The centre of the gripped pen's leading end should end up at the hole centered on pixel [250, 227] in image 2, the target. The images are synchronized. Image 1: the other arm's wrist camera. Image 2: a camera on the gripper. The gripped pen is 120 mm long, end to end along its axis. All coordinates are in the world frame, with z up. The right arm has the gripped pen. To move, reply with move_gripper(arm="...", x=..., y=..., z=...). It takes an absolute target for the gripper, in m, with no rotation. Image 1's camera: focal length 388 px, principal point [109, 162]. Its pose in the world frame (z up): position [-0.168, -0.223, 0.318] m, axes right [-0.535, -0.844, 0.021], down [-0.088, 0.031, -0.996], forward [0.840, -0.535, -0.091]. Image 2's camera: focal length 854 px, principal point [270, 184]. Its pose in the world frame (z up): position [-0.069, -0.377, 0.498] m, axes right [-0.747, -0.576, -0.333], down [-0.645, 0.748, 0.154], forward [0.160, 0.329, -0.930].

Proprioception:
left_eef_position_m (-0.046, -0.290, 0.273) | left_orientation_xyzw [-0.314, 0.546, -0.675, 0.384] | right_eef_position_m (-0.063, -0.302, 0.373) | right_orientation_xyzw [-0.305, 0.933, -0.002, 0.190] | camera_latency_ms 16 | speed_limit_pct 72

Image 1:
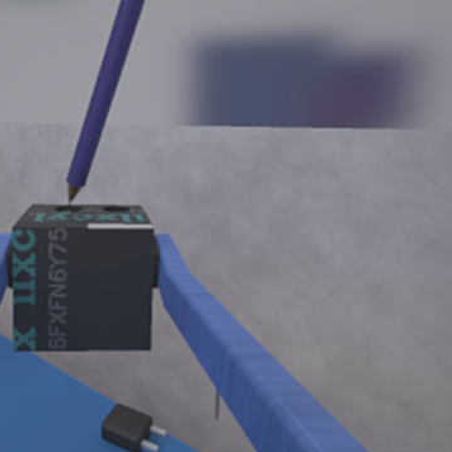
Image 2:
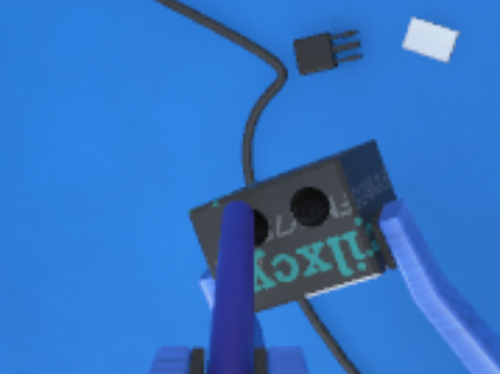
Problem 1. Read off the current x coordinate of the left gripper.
-0.046 m

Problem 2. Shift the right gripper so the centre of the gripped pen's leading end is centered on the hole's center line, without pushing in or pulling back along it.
move_gripper(arm="right", x=-0.070, y=-0.299, z=0.373)

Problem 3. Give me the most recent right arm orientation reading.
[-0.305, 0.933, -0.002, 0.190]
